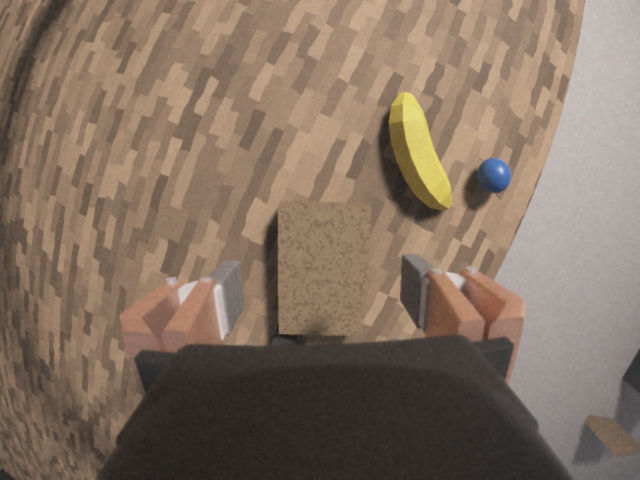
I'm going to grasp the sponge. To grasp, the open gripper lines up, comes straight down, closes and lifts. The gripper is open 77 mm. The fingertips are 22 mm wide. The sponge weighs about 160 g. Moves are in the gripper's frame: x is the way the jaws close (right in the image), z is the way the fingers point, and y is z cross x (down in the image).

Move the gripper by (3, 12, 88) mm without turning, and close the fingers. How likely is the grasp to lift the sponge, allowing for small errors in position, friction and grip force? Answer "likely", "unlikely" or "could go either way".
likely
